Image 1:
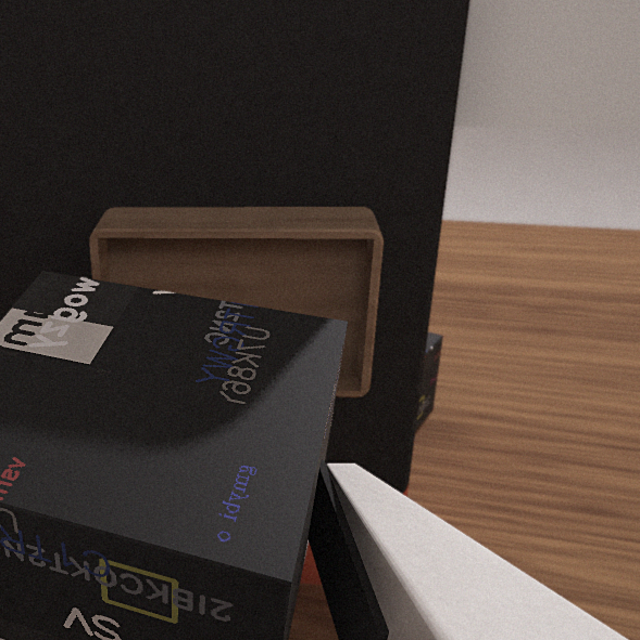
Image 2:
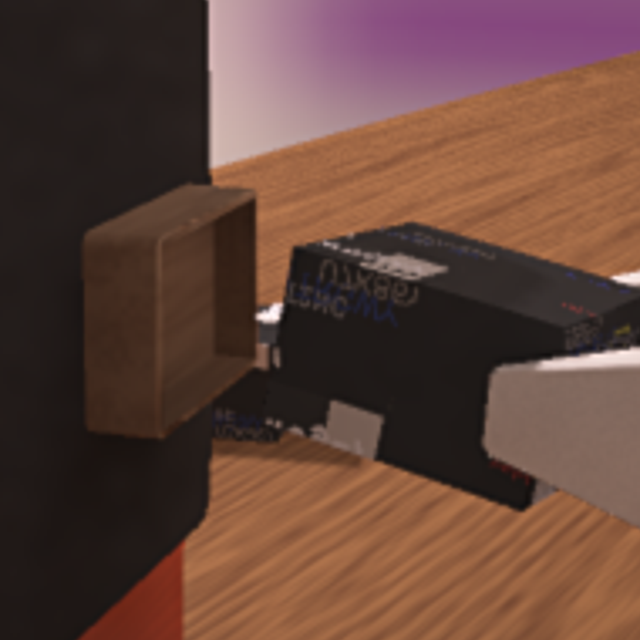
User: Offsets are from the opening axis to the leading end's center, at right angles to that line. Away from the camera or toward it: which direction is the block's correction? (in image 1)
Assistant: Away from the camera.

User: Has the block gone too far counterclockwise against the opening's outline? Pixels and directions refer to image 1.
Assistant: No

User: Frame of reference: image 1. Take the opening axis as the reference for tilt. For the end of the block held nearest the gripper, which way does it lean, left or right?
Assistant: left

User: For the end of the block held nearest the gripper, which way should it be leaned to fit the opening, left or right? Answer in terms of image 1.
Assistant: right

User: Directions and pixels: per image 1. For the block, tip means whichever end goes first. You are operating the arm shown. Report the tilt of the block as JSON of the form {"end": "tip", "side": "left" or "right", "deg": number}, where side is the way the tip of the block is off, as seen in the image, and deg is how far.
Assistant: {"end": "tip", "side": "right", "deg": 9.4}

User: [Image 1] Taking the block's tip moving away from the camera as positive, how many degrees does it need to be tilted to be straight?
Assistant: 9.7°

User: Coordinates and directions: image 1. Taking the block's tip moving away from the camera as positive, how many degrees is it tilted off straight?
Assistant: -9.7°

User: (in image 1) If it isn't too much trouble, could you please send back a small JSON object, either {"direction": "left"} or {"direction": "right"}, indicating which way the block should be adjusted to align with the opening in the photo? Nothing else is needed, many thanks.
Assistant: {"direction": "right"}

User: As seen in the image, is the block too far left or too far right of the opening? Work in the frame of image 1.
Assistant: Too far left

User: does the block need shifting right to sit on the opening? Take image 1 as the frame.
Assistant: yes
